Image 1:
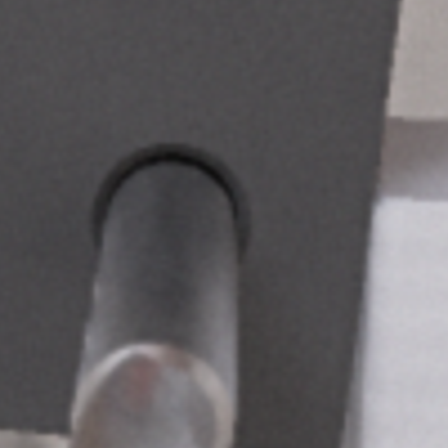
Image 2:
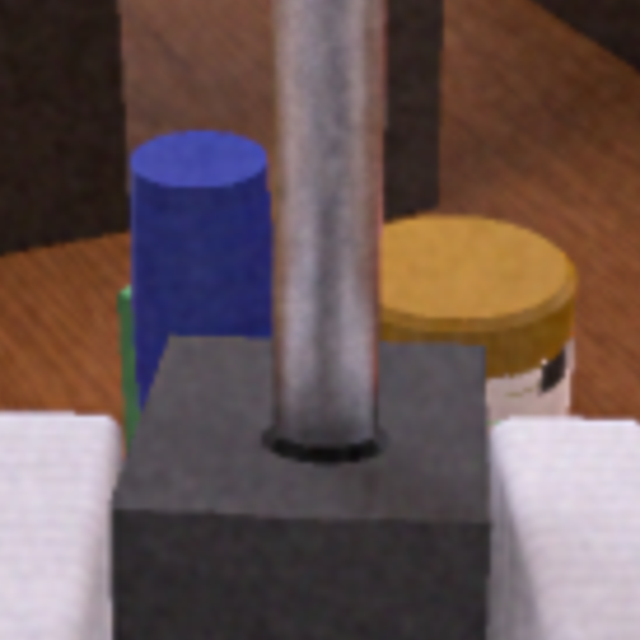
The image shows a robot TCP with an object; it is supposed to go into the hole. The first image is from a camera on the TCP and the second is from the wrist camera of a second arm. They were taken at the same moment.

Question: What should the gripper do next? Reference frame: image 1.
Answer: It's lined up and straight, so push it straight in.
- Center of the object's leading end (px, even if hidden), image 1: (170, 224)
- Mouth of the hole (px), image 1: (171, 222)
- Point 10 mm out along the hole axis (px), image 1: (168, 271)
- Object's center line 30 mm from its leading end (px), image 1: (156, 385)
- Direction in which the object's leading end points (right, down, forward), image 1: [0.00, -0.41, 0.91]
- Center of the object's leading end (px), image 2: (325, 437)
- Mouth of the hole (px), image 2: (325, 439)
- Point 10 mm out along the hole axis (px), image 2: (328, 294)
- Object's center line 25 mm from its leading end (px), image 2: (329, 58)
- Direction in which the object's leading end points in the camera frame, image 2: [-0.01, 0.93, 0.37]
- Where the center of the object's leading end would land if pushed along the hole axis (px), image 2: (325, 439)
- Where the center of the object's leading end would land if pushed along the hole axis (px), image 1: (170, 223)
